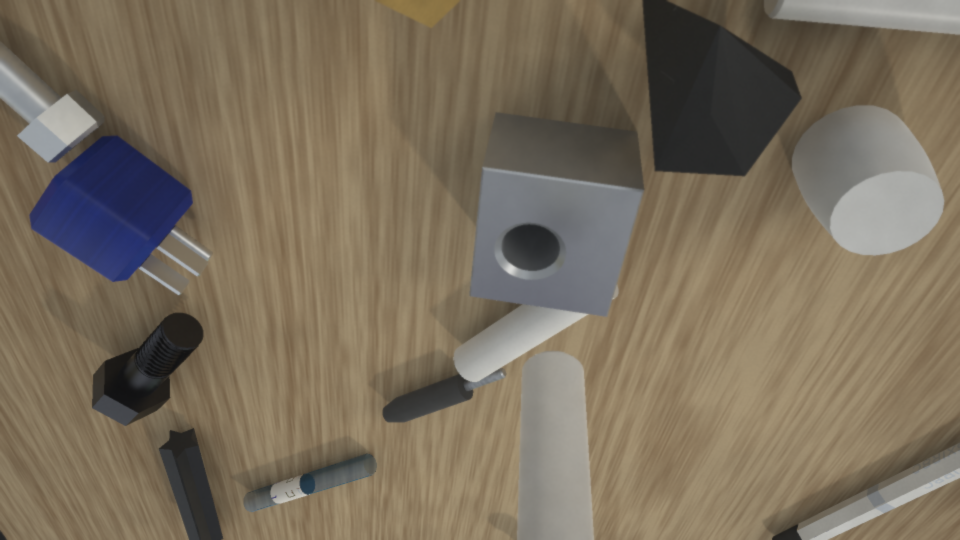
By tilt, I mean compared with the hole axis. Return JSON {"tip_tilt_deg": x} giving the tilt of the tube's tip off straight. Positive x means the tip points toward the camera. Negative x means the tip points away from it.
{"tip_tilt_deg": 2}
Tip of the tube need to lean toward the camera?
No
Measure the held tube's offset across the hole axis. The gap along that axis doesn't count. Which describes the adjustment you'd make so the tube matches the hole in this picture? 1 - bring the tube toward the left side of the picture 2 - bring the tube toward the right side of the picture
1
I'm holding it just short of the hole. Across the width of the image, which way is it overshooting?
To the right.
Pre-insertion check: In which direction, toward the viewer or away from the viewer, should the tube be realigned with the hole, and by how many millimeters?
Toward the viewer, 9.0 mm
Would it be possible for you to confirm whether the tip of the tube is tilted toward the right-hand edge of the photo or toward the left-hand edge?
It is tilted toward the left-hand edge.
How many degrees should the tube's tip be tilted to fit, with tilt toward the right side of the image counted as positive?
3°
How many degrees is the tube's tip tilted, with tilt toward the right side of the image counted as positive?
-3°
